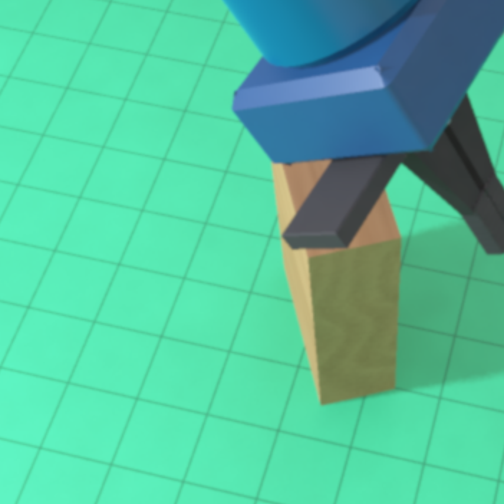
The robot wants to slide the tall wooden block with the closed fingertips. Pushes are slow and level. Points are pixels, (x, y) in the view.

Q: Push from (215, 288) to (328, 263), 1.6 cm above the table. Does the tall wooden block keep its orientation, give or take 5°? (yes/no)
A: no
